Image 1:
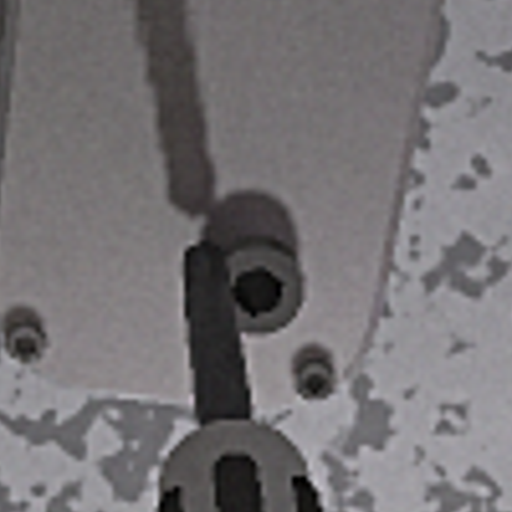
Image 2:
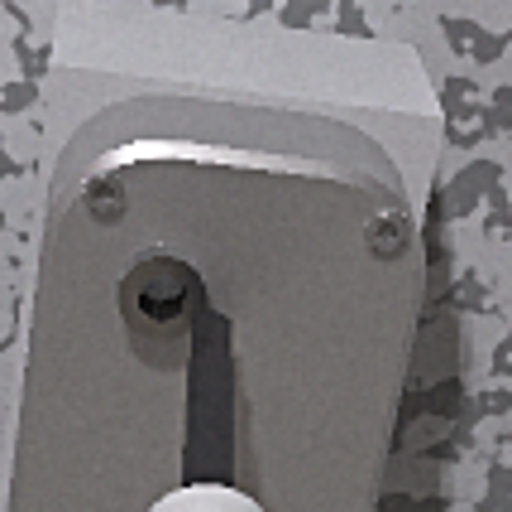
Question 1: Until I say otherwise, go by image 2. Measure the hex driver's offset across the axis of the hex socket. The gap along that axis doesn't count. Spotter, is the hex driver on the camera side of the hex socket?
No
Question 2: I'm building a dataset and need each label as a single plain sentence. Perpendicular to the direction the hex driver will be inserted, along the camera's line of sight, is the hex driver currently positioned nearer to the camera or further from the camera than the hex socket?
It is positioned further from the camera.
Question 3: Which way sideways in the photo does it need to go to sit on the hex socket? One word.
left
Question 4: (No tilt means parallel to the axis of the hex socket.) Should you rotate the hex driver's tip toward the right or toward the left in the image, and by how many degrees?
Toward the left, 2°
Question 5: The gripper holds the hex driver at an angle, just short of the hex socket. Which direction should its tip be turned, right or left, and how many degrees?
Left, 2 degrees
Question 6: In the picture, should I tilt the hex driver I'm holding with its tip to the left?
Yes
